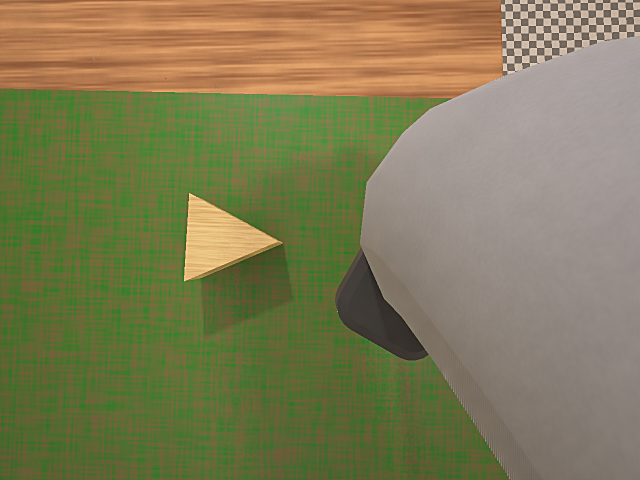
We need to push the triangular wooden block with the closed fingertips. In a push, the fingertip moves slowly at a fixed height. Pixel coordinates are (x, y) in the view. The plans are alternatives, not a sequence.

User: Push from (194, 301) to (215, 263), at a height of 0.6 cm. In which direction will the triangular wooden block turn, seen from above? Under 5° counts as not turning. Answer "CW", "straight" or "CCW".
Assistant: CW

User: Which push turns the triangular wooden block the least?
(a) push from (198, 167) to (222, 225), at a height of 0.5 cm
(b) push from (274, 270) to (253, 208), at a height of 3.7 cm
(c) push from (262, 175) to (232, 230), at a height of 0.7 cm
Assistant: (c)

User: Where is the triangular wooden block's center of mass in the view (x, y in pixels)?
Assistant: (223, 239)
